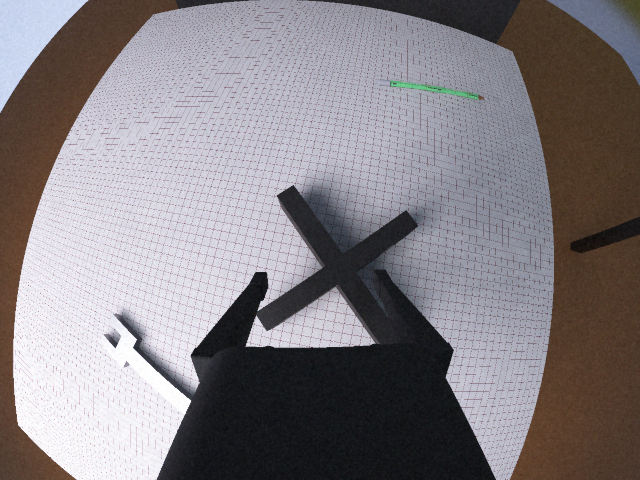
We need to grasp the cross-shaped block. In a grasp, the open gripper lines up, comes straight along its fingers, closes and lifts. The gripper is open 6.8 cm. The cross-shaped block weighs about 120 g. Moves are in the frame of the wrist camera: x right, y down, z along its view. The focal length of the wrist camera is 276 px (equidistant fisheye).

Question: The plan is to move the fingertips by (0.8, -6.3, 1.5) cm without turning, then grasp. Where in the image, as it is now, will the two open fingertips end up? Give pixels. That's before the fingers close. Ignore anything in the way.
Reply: (282, 187) and (378, 185)

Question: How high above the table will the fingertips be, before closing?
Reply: 5.3 cm

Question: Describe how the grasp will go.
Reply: The fingers miss it, and close on air.
